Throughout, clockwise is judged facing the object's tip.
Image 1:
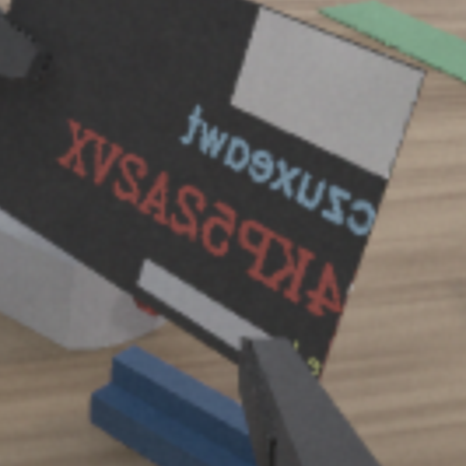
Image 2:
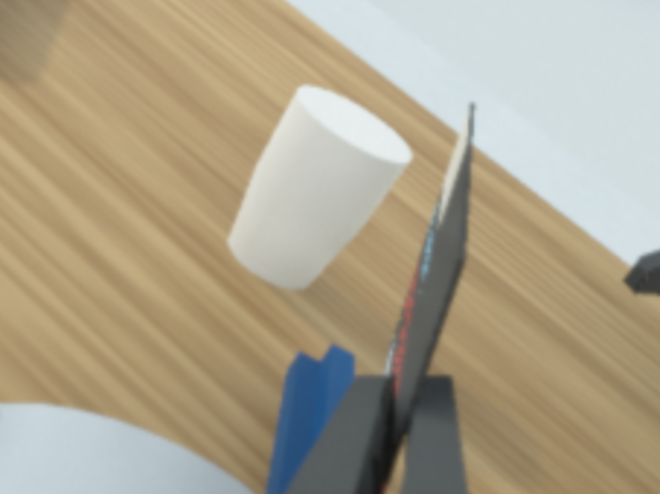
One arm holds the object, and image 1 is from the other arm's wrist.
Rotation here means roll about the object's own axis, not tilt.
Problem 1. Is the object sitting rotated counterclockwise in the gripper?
Yes

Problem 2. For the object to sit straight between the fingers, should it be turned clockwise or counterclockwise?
Clockwise
